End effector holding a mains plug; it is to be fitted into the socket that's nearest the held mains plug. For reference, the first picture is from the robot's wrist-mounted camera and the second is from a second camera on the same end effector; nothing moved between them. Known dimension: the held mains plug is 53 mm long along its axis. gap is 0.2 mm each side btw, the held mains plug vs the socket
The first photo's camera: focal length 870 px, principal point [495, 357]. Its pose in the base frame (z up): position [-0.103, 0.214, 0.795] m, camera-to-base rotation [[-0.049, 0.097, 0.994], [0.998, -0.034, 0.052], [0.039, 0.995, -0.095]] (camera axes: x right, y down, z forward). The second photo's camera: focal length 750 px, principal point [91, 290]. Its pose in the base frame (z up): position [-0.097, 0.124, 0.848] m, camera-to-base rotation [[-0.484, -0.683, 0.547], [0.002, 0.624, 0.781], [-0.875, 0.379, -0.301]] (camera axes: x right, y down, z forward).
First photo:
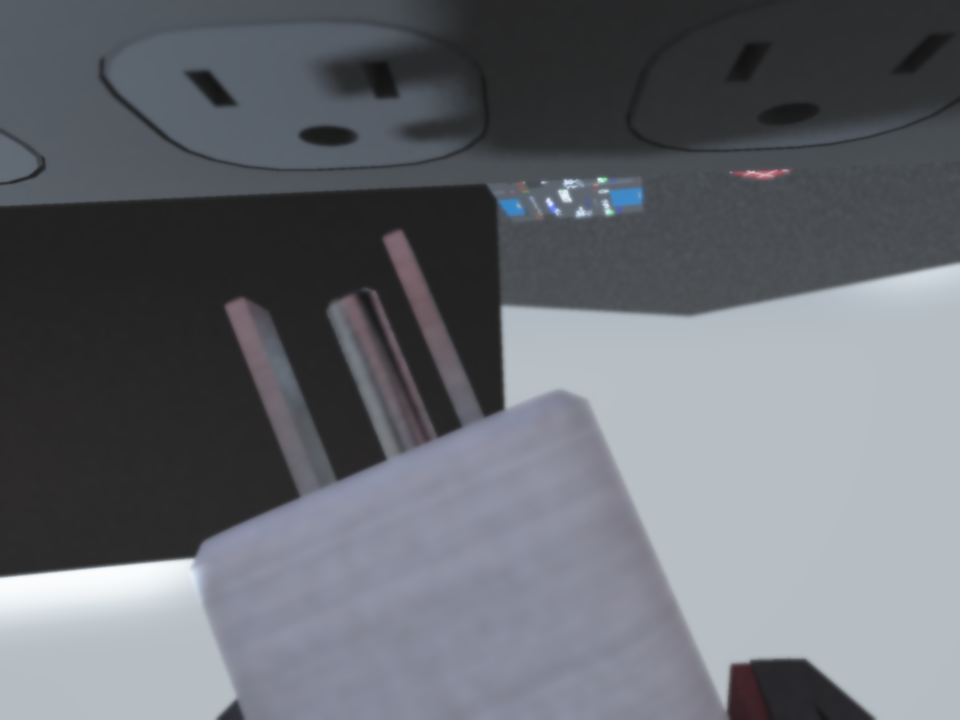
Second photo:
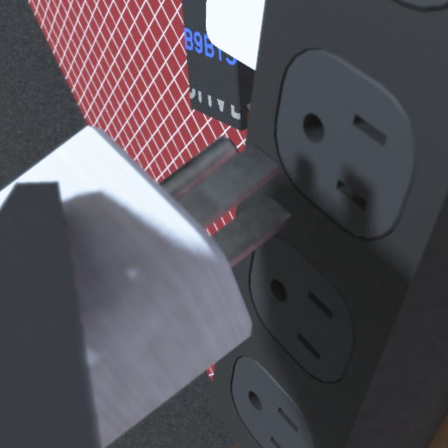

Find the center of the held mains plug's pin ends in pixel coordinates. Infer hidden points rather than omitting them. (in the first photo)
[335, 284]

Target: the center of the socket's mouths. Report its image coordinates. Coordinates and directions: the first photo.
[312, 111]

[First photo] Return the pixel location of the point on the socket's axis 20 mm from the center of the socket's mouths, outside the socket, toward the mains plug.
[317, 358]

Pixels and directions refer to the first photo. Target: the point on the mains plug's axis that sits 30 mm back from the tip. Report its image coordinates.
[476, 624]

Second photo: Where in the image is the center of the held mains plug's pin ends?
[254, 164]

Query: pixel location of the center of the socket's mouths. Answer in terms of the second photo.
[337, 146]

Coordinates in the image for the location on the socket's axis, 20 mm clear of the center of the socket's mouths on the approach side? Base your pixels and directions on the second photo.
[236, 188]

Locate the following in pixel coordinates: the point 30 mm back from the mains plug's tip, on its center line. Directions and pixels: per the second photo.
[104, 278]

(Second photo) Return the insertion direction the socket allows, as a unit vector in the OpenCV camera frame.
[0.88, -0.38, 0.30]

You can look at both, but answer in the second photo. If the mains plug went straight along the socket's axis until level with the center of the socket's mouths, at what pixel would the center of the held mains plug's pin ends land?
[320, 137]

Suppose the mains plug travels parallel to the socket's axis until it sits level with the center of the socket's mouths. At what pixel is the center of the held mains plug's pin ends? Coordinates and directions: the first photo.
[331, 128]

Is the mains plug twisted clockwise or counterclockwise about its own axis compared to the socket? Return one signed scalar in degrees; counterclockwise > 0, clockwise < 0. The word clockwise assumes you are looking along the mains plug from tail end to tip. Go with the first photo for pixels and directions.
0

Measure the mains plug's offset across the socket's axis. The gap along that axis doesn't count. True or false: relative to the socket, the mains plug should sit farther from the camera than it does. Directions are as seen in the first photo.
False

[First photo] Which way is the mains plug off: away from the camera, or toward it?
away

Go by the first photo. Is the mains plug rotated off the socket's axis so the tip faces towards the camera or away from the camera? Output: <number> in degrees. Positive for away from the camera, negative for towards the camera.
+6

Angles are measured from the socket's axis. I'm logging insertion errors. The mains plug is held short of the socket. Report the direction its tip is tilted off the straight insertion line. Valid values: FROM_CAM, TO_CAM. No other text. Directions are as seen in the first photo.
FROM_CAM

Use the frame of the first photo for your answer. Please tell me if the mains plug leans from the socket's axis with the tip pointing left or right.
left

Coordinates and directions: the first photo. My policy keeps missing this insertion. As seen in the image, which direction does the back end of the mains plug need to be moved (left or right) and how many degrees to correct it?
Left, 20 degrees

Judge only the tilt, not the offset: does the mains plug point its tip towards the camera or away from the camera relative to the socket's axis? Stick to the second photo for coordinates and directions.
towards

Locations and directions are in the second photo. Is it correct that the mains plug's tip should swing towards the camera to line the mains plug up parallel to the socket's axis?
no
